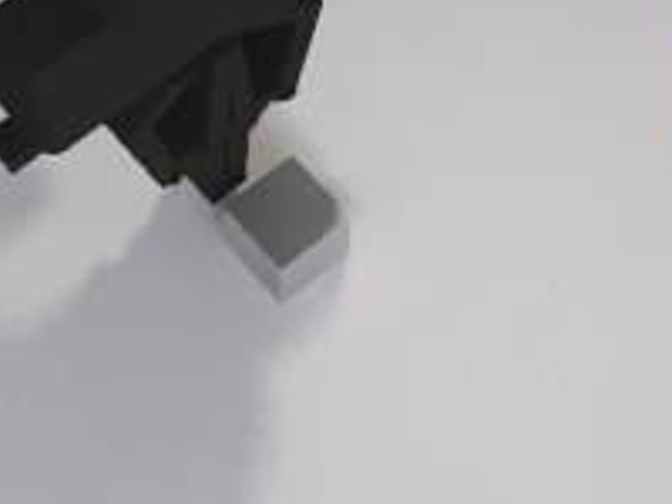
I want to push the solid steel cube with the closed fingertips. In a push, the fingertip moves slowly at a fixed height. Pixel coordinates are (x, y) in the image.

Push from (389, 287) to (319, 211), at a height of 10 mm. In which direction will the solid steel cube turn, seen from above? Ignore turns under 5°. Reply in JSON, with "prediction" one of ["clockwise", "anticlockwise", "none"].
{"prediction": "anticlockwise"}
